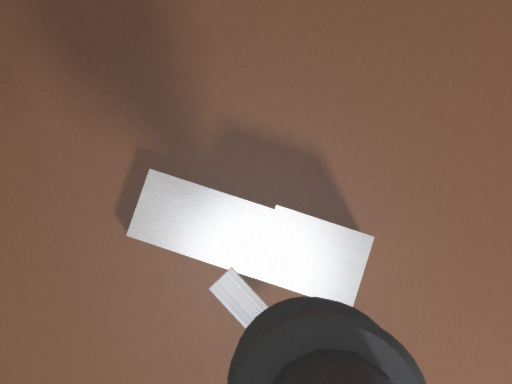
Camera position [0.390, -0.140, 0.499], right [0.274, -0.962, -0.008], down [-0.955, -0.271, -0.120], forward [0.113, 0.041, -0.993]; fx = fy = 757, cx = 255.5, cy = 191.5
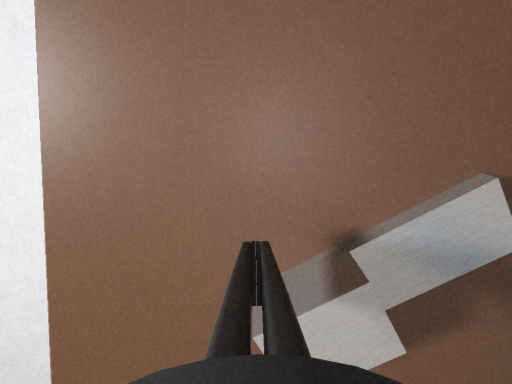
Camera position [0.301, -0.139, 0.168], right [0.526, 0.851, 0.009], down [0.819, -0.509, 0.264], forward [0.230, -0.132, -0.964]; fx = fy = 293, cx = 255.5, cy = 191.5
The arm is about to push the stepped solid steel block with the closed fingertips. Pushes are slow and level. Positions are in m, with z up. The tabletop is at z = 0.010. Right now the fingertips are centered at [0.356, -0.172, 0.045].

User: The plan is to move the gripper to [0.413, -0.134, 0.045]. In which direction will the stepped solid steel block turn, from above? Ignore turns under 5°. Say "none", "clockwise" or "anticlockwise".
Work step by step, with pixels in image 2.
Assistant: The push goes from [255, 254] to [381, 306].
In image 2, it goes mostly right.
The center of mass is at [352, 295]. Projected to the push's height, it's at [364, 318].
The push's line passes above the center of mass.
Pushing right, above the center of mass, turns it clockwise.
Answer: clockwise
